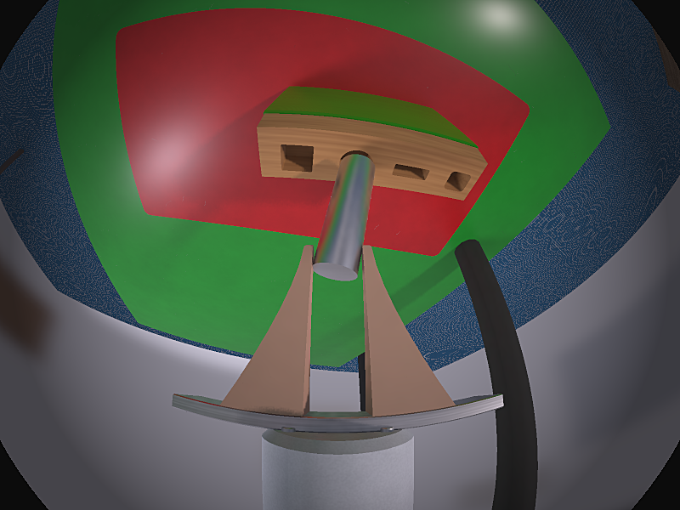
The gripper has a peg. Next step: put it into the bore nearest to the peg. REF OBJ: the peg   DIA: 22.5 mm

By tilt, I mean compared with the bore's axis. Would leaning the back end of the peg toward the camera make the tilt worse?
No
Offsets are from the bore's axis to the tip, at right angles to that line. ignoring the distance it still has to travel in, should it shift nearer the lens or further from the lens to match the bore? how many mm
further from the lens, 5 mm
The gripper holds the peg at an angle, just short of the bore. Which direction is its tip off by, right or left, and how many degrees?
Right, 12.2 degrees
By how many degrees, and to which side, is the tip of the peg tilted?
12.2° to the right
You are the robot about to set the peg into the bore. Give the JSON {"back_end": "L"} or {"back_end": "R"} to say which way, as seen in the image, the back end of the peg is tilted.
{"back_end": "L"}
